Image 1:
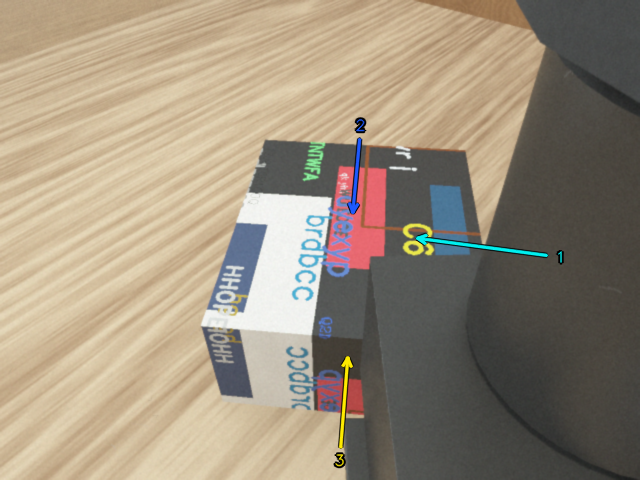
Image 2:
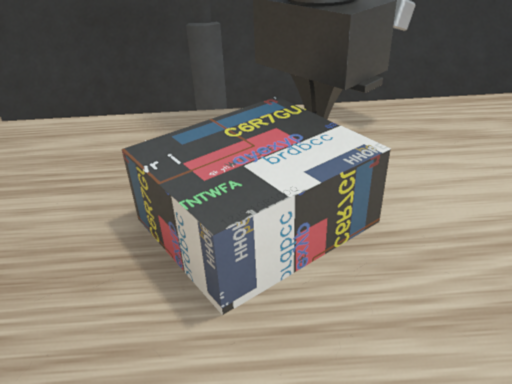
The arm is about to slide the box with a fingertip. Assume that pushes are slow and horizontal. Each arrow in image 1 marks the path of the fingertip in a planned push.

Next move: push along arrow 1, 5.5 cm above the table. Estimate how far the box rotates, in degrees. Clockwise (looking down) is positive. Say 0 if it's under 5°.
0

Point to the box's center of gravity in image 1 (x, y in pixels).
(354, 264)
